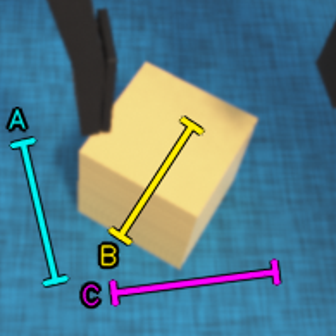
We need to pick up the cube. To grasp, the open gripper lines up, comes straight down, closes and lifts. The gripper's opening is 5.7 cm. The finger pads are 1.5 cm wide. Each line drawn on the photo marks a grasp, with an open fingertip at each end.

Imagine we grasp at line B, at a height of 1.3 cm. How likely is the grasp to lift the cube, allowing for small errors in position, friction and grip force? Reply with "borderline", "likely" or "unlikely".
likely
